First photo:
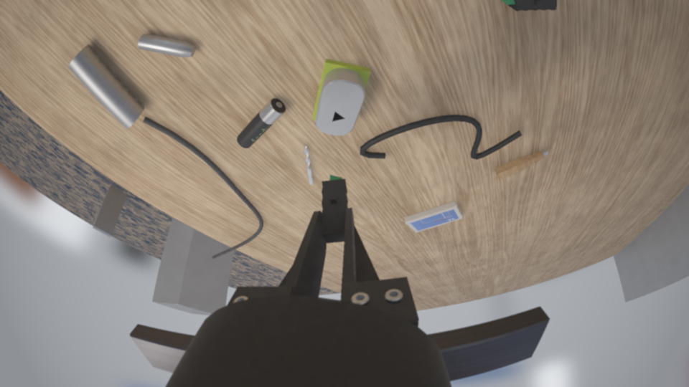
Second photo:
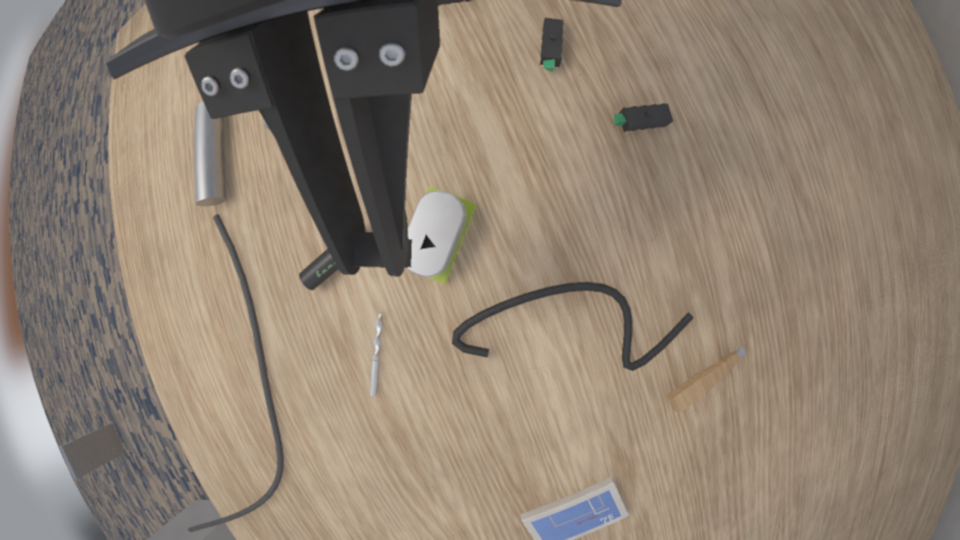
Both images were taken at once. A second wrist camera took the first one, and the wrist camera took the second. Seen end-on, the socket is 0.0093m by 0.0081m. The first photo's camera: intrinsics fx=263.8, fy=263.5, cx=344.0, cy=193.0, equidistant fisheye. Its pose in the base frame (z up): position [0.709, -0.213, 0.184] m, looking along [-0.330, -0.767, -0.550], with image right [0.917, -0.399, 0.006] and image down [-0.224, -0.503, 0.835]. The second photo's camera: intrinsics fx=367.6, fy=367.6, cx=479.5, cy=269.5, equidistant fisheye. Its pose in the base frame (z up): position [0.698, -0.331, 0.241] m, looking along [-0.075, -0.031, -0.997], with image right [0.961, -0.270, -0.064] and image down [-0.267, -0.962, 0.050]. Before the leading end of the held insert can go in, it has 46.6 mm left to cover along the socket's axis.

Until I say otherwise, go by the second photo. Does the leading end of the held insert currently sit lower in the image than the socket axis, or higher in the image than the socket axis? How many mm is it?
5.0 mm lower
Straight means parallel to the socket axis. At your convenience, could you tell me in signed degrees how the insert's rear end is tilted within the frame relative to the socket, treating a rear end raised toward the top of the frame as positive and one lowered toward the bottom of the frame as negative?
+2°
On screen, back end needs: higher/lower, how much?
Lower, 2°
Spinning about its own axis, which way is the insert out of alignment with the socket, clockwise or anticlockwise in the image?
It's out anticlockwise.
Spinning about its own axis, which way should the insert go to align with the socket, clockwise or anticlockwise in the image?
It should go clockwise.
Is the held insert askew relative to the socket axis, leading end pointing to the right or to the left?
left
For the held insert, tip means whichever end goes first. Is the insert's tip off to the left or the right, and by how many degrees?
The left, 3°
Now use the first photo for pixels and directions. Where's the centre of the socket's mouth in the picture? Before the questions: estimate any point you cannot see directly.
(337, 117)
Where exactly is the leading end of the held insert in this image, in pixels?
(334, 178)
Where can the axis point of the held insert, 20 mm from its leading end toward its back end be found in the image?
(335, 208)
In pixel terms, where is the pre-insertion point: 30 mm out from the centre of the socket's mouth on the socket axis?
(336, 150)
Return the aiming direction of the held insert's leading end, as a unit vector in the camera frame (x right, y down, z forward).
[-0.05, -0.81, 0.59]
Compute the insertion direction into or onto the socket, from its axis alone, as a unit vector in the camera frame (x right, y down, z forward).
[-0.01, -0.83, 0.55]
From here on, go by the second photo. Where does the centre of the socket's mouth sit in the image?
(427, 243)
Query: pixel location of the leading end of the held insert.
(399, 253)
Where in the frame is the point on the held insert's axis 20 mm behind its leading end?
(386, 251)
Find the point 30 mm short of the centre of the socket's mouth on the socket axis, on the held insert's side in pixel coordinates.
(413, 242)
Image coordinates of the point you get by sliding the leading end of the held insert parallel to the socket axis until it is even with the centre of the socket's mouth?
(423, 252)
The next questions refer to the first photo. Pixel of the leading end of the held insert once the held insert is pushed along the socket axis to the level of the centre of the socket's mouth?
(335, 123)
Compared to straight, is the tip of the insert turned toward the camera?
No
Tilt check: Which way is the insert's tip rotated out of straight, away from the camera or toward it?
The tip is rotated 3° away from the camera.
